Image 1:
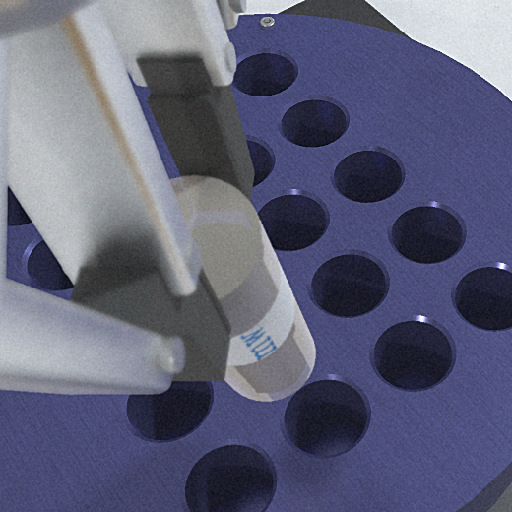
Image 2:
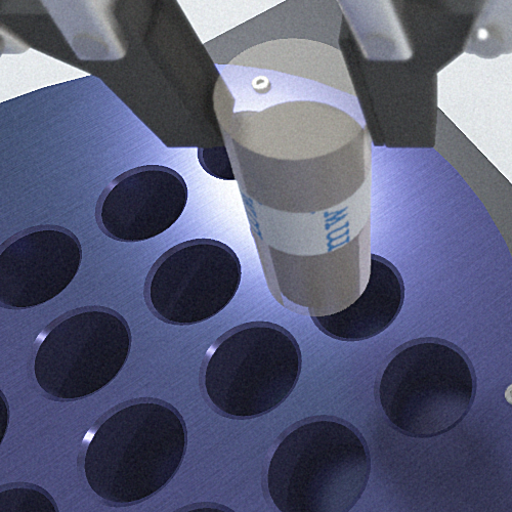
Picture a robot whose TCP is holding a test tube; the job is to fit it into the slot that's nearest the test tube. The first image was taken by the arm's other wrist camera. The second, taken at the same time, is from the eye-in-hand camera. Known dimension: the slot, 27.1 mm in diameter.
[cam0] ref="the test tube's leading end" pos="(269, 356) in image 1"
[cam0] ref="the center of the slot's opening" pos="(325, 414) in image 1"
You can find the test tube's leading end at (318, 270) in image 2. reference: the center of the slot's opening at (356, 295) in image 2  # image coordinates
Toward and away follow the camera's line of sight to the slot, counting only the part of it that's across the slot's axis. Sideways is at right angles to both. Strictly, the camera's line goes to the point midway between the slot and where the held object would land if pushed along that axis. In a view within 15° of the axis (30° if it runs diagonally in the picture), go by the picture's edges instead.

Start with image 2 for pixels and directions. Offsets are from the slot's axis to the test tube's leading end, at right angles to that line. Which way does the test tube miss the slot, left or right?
left

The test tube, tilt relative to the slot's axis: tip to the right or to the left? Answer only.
Left

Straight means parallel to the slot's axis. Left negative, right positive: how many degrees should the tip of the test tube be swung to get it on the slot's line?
9°

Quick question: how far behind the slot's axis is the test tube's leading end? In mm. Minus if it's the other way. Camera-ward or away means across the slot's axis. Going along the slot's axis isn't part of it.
-9.2

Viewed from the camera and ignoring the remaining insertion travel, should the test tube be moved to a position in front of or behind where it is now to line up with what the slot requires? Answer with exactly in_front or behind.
behind

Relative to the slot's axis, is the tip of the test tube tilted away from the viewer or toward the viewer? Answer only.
Away

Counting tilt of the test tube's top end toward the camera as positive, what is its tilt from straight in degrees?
6°
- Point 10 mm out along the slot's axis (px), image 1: (321, 402)
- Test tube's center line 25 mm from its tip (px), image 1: (248, 326)
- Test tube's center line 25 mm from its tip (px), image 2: (312, 223)
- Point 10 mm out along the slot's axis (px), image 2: (349, 282)
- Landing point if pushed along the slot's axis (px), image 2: (353, 328)
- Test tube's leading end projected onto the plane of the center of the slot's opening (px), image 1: (292, 415)
